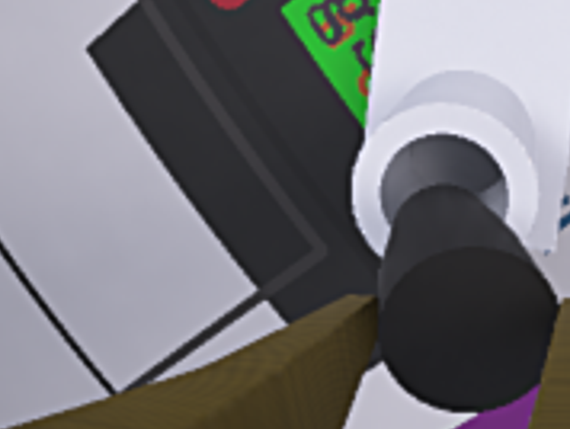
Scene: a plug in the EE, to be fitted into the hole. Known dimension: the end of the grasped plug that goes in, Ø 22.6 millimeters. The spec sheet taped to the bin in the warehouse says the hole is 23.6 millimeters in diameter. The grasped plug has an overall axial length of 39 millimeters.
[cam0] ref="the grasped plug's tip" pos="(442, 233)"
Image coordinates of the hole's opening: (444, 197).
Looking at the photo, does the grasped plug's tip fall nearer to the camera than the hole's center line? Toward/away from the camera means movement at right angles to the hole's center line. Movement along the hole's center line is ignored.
no
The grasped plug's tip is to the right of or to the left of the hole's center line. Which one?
right
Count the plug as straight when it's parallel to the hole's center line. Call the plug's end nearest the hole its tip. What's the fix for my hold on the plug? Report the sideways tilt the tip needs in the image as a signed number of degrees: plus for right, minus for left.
10°
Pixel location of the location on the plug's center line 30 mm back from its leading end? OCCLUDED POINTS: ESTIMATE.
(463, 304)
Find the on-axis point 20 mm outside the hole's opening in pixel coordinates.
(432, 234)
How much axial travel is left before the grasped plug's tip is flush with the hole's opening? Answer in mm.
7.4 mm
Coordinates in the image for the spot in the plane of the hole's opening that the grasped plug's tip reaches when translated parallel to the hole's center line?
(446, 220)
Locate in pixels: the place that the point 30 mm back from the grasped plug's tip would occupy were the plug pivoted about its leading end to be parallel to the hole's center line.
(423, 306)
